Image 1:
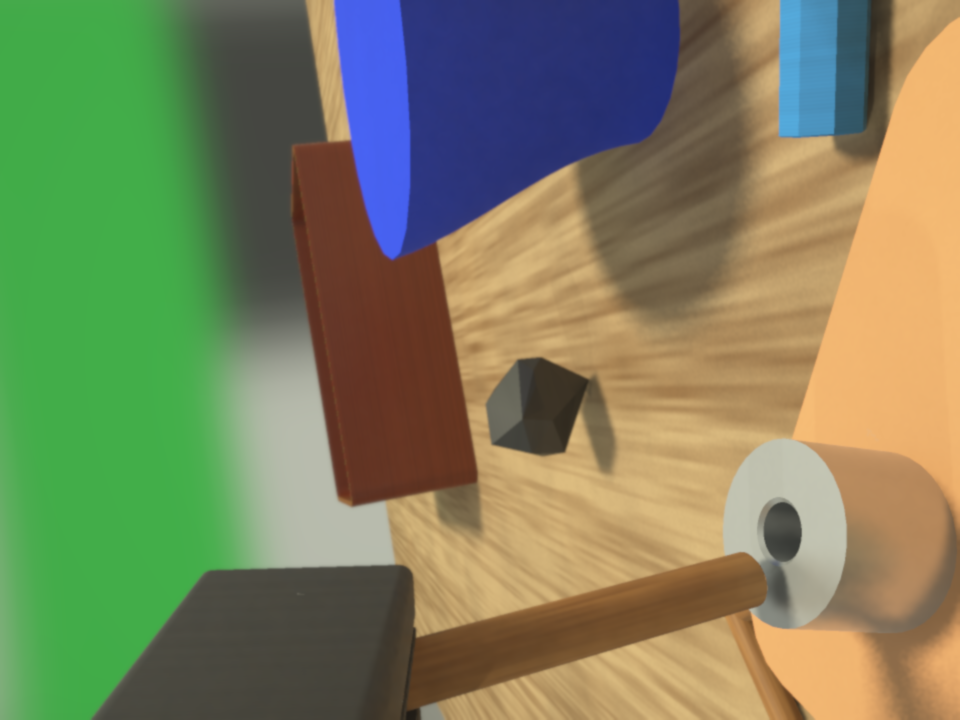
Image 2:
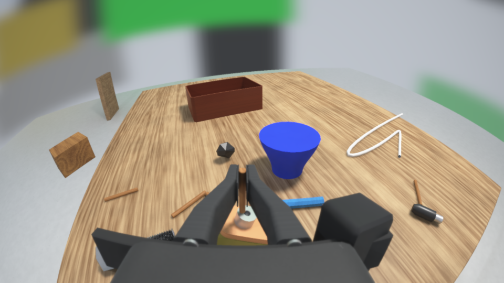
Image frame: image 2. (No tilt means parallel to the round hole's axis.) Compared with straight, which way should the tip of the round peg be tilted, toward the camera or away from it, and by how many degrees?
Toward the camera, 11°

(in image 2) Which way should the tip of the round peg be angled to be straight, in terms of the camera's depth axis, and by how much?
Toward the camera, 11°

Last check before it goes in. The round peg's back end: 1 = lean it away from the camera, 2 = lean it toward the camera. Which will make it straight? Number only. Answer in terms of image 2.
1

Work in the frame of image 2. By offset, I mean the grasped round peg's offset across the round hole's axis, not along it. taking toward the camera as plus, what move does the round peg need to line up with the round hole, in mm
-1.7 mm

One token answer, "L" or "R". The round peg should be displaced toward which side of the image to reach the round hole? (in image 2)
R

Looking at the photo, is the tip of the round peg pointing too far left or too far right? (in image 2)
It's pointing too far right.

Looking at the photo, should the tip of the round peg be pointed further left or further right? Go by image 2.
It should be pointed further left.

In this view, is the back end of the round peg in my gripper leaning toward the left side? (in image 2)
Yes
